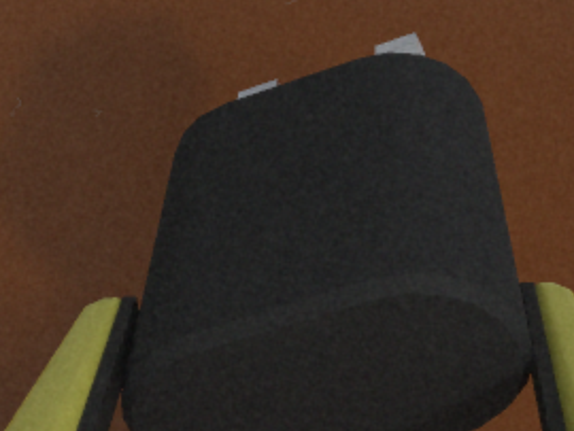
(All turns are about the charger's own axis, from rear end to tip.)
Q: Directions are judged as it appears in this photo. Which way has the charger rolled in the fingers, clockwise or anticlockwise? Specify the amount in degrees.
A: 19° anticlockwise
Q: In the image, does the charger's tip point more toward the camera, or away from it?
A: Away
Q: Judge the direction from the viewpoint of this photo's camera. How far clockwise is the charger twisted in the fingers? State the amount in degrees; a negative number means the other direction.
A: -19
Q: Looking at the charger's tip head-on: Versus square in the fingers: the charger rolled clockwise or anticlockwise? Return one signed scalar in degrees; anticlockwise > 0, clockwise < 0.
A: -19
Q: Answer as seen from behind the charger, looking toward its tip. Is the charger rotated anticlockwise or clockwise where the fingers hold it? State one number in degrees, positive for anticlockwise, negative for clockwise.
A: +19
